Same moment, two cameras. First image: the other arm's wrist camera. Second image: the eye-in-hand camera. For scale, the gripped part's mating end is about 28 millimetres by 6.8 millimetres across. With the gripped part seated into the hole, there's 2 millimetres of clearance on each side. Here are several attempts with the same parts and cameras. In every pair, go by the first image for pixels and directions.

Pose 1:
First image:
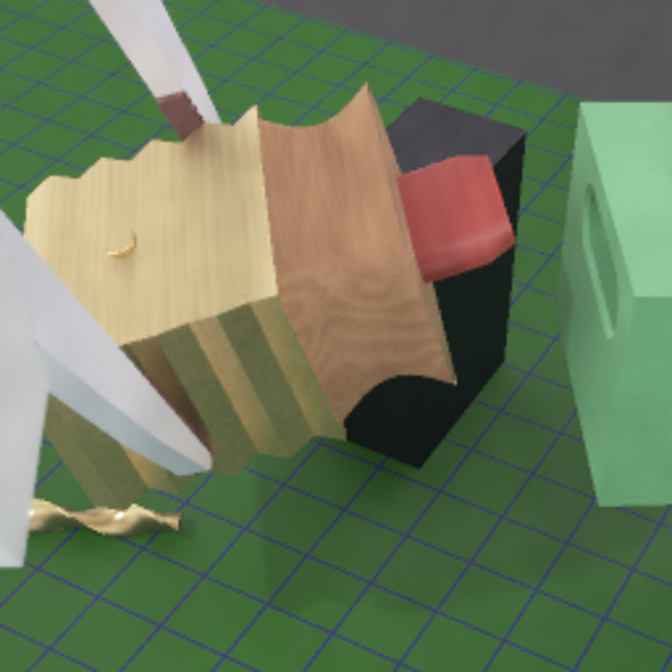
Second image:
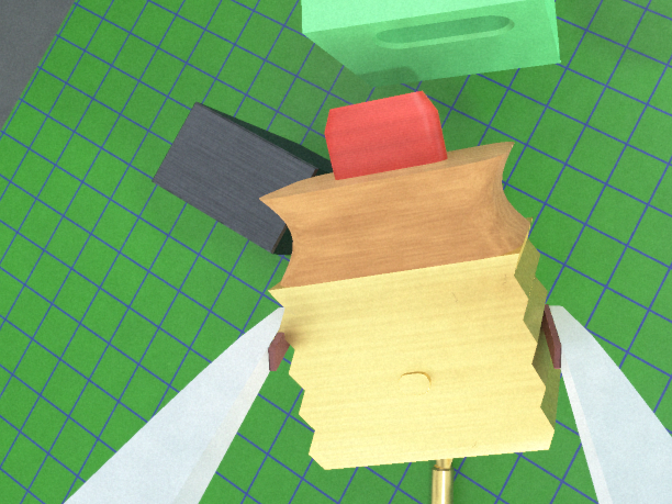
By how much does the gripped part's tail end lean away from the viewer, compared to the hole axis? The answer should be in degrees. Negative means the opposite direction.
+7

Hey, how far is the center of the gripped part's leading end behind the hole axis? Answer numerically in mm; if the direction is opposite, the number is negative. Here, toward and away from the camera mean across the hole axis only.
+13.4

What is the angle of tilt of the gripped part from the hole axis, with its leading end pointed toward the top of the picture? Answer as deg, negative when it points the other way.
+17

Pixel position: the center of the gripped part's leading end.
(501, 198)

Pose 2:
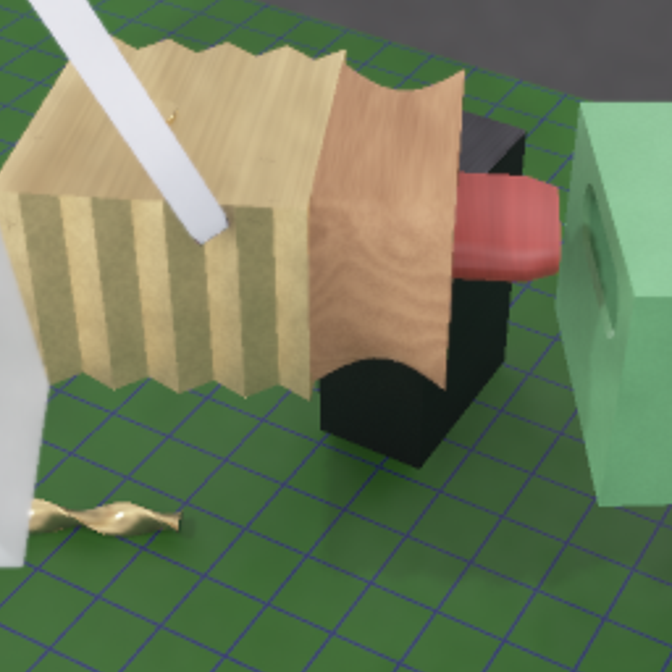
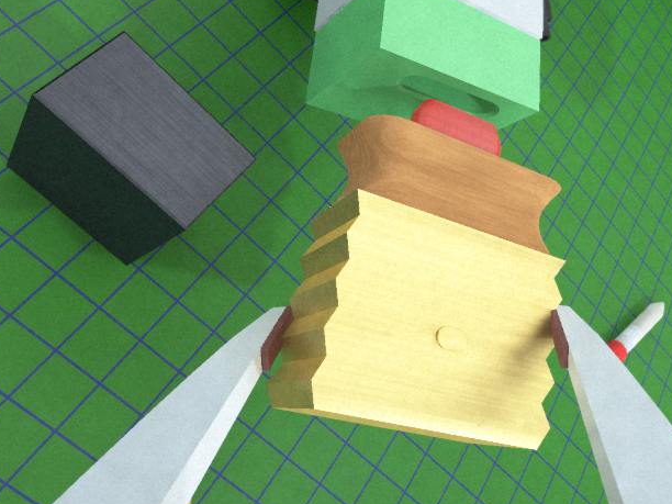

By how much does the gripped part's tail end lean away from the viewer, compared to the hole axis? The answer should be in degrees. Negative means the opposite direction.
+6

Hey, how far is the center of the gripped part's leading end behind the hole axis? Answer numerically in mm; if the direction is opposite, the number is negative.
-3.5

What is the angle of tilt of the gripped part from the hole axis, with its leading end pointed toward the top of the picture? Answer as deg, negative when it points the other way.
-4

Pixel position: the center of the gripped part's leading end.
(557, 229)

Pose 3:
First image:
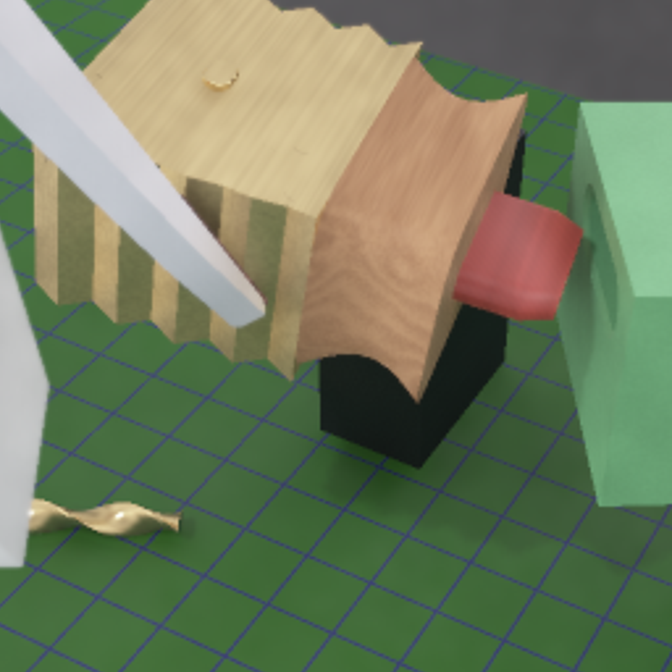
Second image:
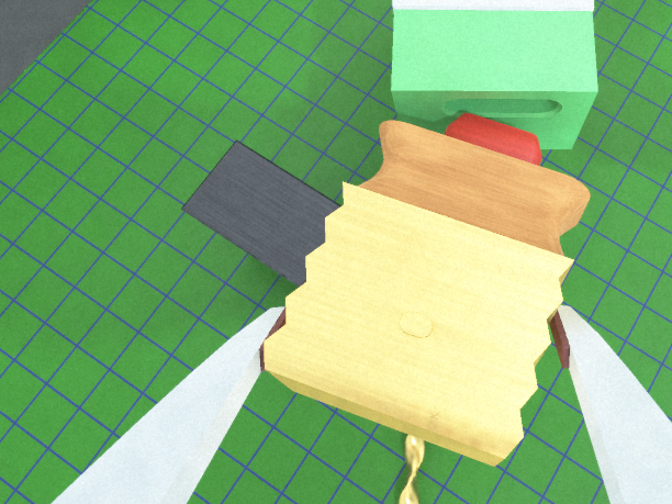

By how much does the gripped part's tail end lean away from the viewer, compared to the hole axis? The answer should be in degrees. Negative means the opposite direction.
+11

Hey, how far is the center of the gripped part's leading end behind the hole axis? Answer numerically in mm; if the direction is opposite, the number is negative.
+2.3

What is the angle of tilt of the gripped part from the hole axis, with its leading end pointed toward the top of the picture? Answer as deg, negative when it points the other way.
-19

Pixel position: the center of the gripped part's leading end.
(569, 274)

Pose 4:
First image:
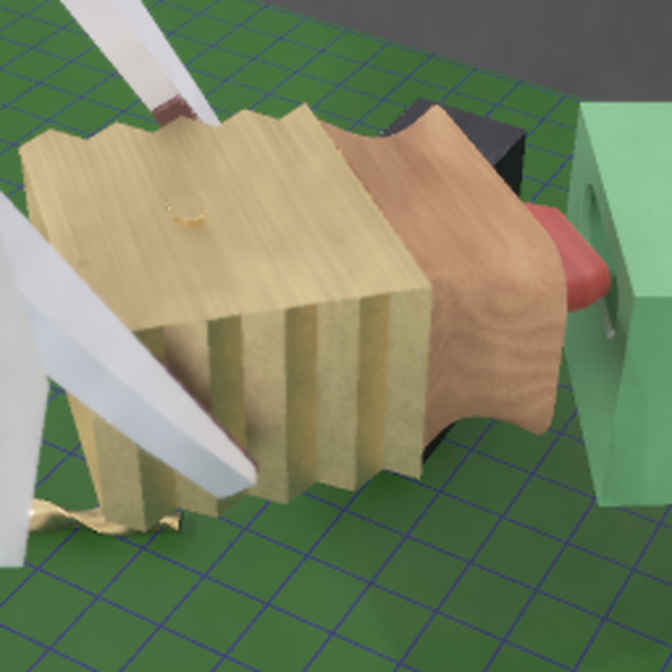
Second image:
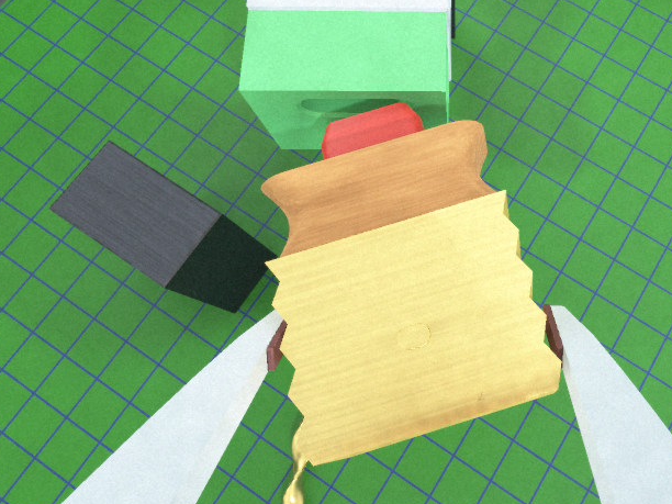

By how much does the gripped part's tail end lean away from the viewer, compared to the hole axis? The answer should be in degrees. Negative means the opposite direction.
-15

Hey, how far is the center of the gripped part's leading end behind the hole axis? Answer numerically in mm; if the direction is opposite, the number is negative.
-5.2

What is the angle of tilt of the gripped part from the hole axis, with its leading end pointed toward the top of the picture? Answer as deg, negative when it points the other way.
+7

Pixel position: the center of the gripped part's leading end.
(578, 250)

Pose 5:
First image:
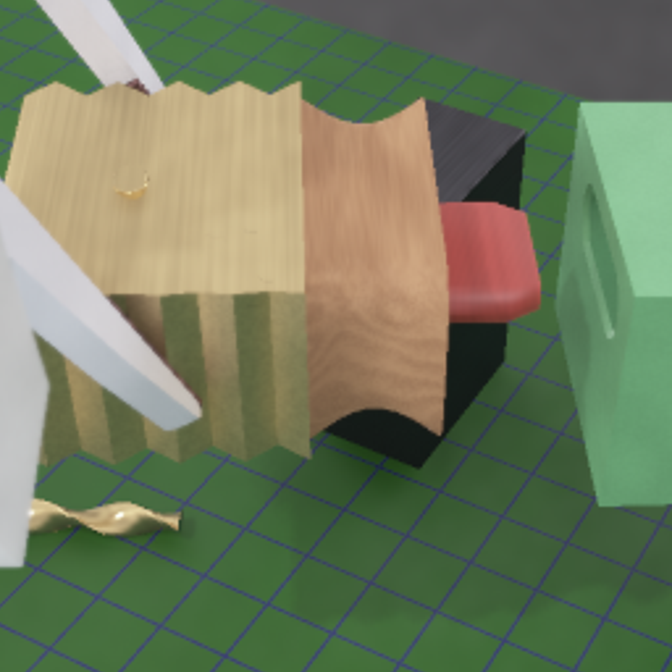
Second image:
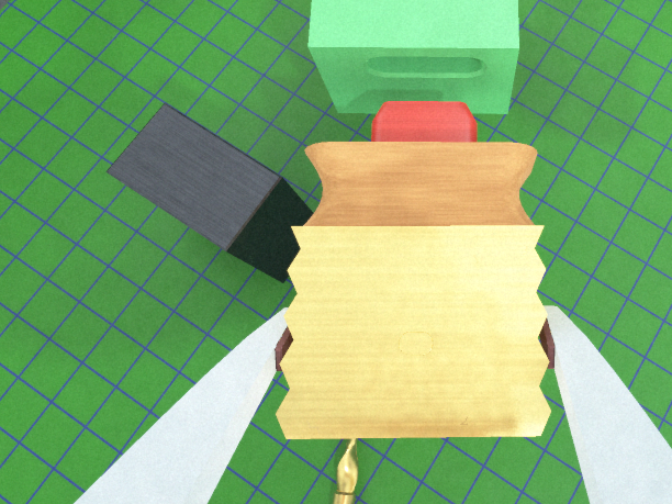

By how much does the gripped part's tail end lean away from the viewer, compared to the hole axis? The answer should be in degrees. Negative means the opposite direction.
0

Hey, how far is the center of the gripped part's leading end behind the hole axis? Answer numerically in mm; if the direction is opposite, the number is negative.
0.0

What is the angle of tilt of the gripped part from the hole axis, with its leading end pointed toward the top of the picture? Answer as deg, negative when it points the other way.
0

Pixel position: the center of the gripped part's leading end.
(531, 260)
